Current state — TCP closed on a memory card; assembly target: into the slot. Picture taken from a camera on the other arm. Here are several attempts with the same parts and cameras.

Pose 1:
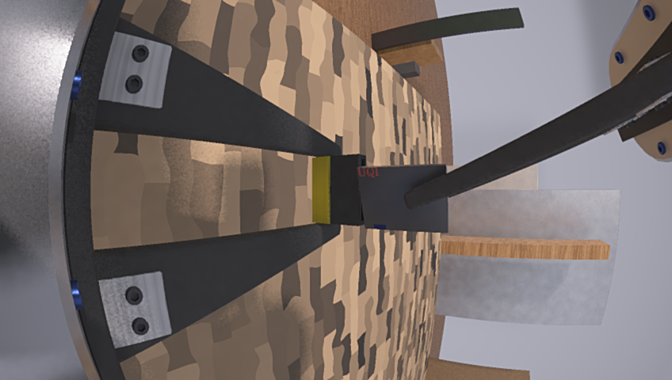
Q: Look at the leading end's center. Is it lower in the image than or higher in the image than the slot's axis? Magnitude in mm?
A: Lower, 3.2 mm
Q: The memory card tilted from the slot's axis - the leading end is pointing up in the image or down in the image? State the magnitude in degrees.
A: 0 degrees
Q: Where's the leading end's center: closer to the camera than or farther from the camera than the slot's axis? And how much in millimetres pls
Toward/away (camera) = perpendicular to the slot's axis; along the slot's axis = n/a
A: Closer, 4.1 mm
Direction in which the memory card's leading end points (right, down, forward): [-0.86, 0.00, 0.51]

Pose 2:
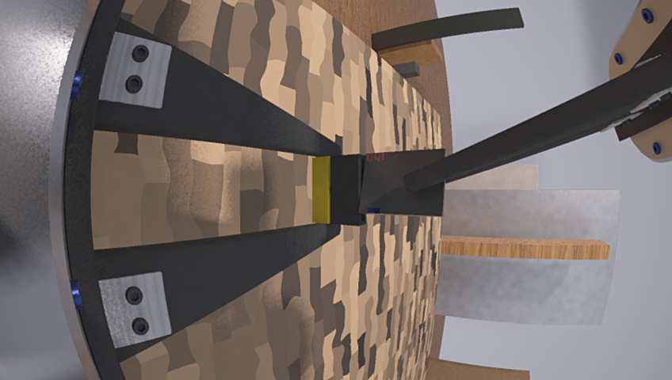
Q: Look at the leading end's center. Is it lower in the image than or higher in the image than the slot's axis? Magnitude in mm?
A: Higher, 2.7 mm
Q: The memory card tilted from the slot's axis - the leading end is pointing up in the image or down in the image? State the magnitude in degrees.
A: 0 degrees
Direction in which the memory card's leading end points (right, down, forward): [-0.82, 0.00, 0.57]
